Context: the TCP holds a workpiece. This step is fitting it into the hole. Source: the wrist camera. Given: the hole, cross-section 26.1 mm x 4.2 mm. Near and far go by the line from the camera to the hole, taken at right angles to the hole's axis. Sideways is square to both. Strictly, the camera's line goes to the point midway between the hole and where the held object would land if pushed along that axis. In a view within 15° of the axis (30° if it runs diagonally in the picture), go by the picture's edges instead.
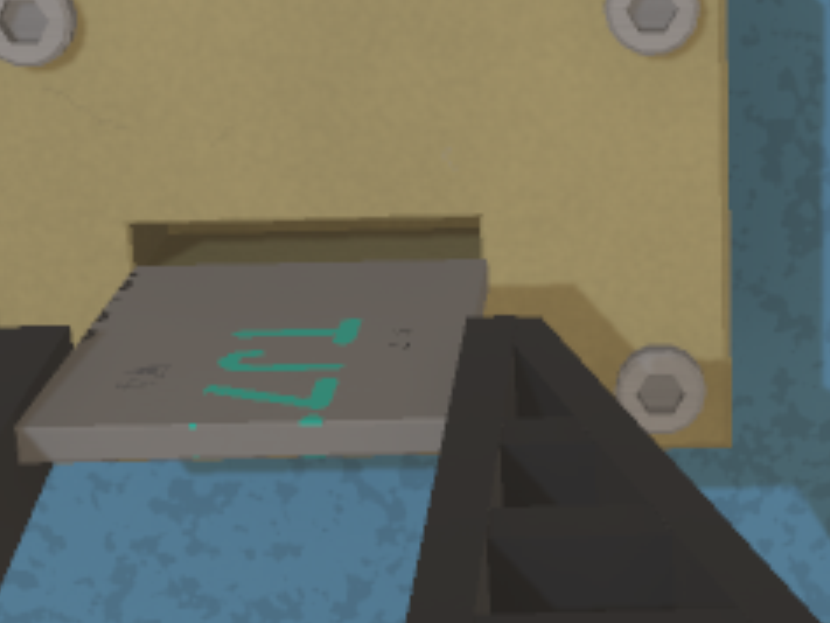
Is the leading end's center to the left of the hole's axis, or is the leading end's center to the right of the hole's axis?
right
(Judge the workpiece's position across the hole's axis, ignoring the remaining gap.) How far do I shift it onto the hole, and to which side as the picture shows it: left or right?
1.3 mm to the left
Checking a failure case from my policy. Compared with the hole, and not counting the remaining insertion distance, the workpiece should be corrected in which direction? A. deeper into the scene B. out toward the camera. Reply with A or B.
A
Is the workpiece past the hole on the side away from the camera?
No
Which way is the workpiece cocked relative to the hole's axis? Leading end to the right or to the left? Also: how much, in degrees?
0°
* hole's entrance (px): (306, 248)
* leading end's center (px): (313, 276)
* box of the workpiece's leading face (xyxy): [136, 258, 489, 294]
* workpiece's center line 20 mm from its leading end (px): (267, 371)
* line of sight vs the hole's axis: 18°
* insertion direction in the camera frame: [-0.03, -0.32, 0.95]
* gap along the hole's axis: 14.8 mm
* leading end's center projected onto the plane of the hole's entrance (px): (340, 219)
